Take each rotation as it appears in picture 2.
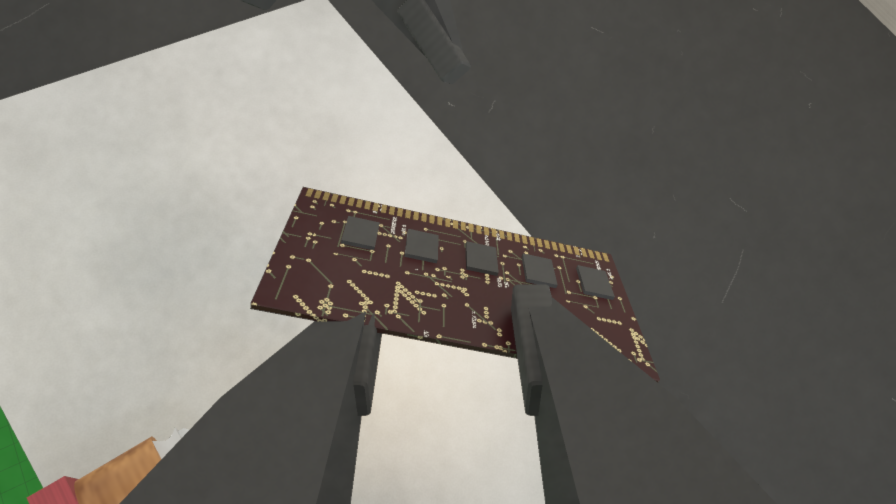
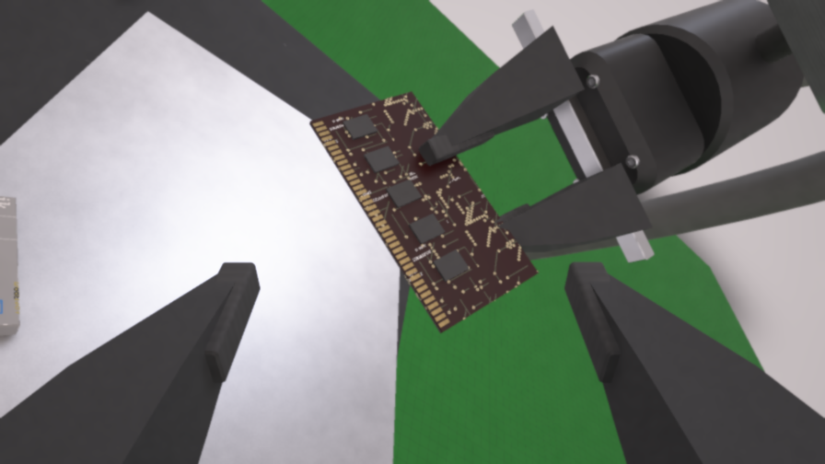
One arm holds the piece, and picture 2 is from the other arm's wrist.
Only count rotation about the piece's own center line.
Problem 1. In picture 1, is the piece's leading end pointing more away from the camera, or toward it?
away
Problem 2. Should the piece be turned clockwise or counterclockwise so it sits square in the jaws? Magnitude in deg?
14° clockwise
